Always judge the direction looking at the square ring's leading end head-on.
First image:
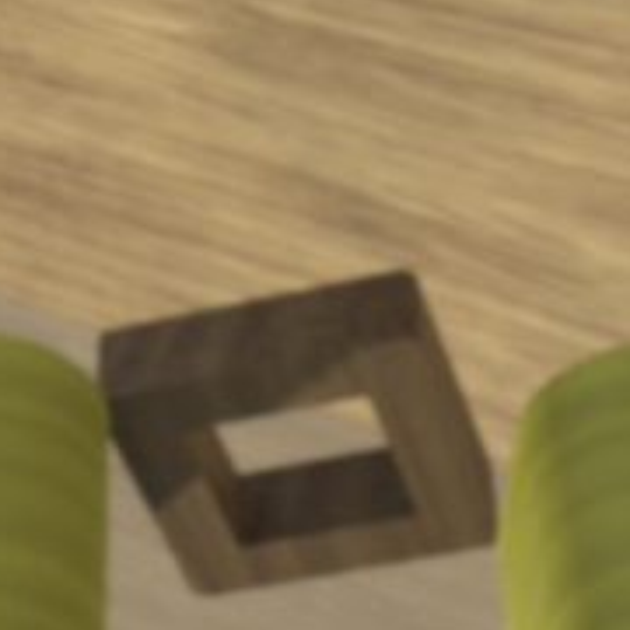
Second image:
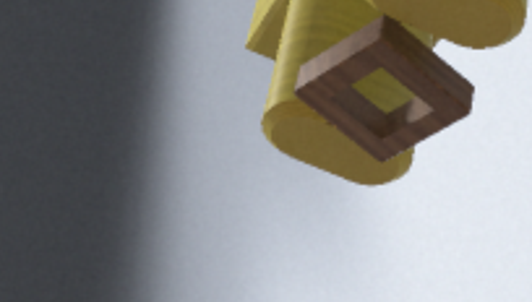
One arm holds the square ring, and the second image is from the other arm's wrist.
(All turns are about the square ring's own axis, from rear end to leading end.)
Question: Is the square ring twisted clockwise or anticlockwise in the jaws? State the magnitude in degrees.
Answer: 20° clockwise
